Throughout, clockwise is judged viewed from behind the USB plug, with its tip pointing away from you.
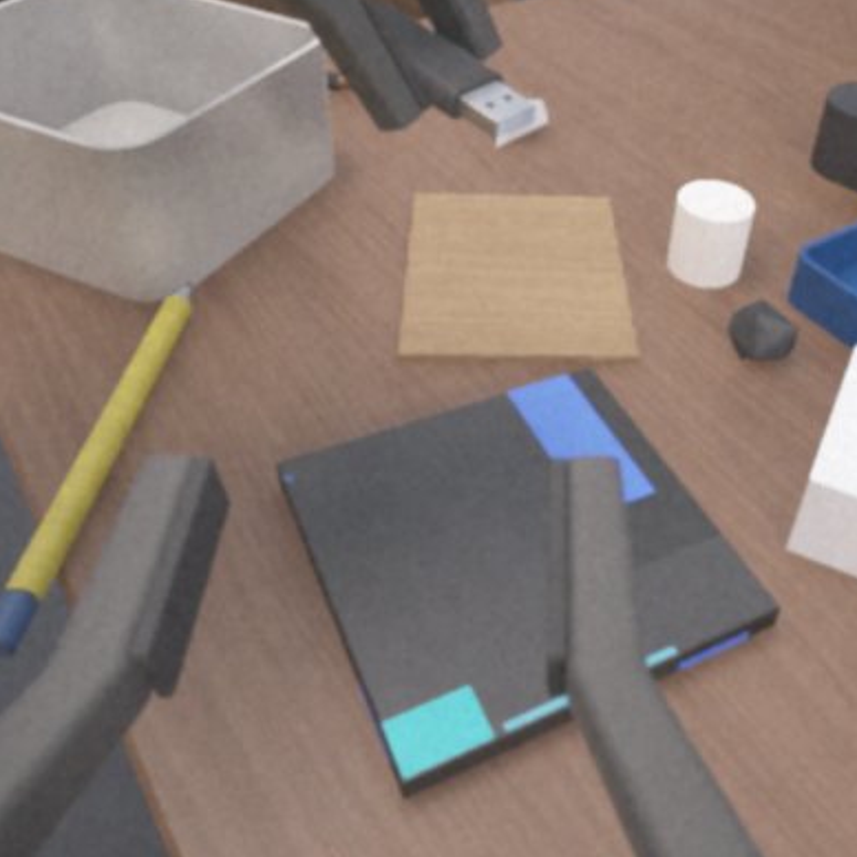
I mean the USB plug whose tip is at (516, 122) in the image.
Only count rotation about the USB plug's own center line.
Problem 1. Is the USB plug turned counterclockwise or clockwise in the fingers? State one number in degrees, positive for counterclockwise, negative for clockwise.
13.0
